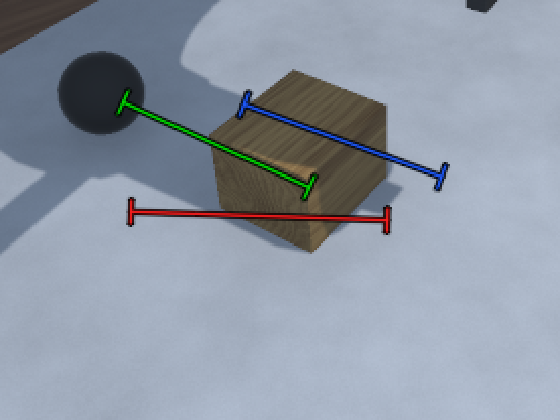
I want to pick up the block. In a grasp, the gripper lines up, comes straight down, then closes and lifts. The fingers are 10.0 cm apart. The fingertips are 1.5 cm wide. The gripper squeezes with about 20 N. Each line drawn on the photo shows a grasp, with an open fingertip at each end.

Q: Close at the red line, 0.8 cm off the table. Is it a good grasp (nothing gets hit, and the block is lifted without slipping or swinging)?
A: No.
